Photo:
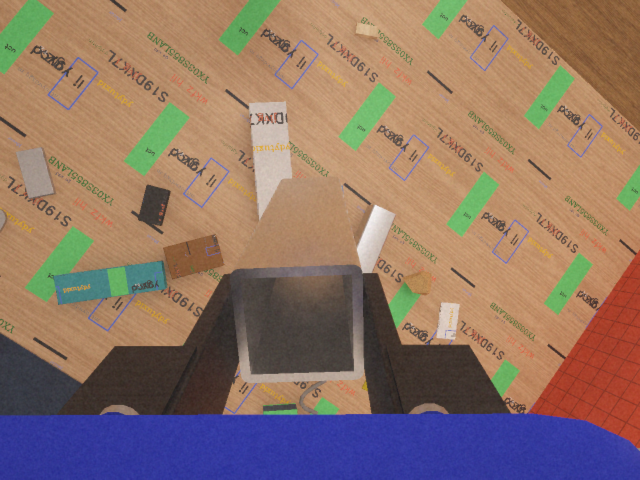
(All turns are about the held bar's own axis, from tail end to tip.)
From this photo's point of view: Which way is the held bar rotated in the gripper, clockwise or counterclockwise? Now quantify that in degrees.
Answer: 2° counterclockwise
